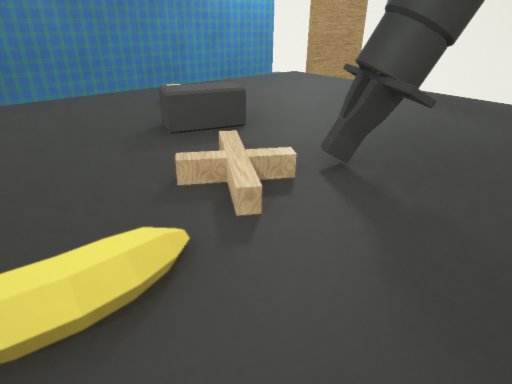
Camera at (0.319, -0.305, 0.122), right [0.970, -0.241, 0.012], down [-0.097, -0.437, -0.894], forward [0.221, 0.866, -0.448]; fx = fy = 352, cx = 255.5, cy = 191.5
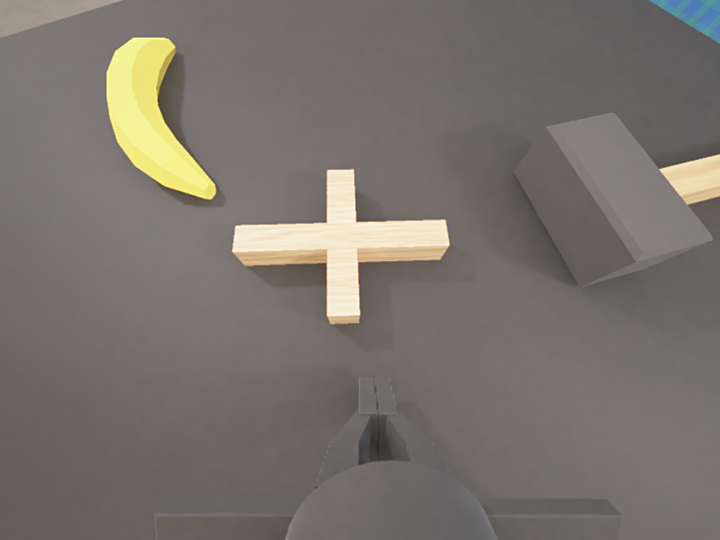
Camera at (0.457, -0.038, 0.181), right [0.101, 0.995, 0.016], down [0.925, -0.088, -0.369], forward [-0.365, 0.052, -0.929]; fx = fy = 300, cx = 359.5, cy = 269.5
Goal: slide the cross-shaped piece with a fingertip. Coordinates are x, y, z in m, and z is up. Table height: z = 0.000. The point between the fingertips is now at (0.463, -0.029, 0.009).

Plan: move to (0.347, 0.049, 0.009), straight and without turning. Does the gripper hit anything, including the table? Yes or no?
Yes
